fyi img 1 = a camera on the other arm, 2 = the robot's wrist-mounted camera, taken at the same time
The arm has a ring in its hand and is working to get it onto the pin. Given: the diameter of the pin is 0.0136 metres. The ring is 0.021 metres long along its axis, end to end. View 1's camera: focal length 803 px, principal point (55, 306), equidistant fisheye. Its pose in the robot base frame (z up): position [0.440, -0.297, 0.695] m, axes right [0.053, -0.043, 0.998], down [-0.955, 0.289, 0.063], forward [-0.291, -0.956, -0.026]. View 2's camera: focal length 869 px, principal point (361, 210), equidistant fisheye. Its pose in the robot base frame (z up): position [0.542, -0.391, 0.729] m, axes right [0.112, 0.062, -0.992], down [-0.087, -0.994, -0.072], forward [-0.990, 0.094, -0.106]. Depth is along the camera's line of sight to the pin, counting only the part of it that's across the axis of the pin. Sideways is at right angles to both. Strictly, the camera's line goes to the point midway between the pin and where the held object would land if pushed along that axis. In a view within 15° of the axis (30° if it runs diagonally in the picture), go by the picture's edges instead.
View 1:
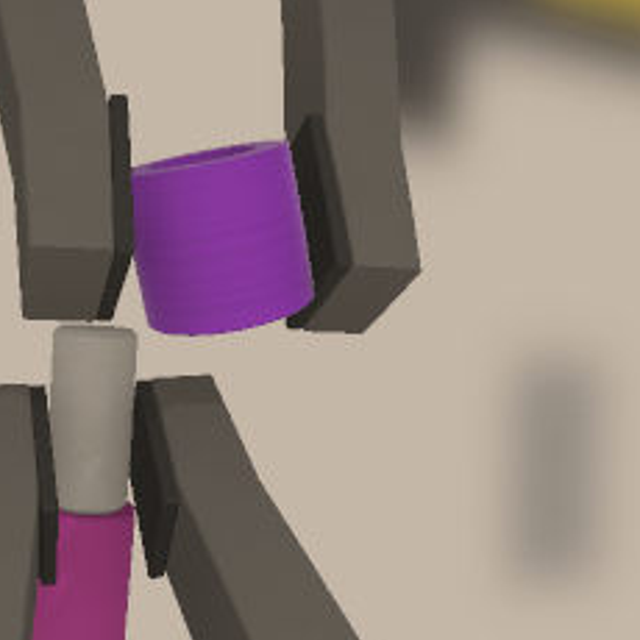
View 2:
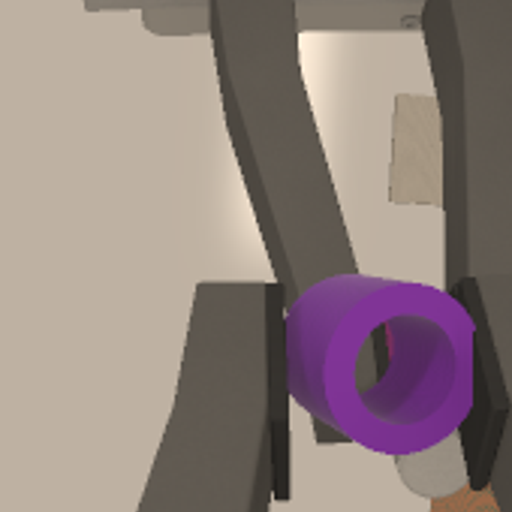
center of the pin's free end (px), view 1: (95, 327)
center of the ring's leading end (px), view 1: (230, 307)
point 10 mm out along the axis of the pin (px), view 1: (99, 265)
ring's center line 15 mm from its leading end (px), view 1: (210, 198)
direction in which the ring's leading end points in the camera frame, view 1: [0.22, 0.95, 0.22]
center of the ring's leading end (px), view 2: (349, 349)
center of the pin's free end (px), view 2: (438, 465)
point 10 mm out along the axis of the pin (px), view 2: (450, 491)
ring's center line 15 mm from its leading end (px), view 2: (389, 363)
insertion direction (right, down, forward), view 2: [-0.11, -0.15, 0.98]
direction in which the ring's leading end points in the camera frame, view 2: [-0.38, 0.01, 0.92]
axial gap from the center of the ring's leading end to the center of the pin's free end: 5.4 mm
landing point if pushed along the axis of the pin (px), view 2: (345, 338)
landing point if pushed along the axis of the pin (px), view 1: (228, 347)
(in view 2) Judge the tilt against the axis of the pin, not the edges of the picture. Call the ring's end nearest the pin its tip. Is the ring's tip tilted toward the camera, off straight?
No.
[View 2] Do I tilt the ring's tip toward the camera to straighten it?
Yes.
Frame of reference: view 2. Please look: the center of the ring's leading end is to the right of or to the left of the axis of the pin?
left
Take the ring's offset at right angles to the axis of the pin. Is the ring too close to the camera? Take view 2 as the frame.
Yes.
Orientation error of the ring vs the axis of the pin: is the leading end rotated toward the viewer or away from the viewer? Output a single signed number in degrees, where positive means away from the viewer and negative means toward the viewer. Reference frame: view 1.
12
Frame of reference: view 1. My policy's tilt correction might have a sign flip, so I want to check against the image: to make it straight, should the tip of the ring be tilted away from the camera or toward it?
The tip should be tilted toward the camera.
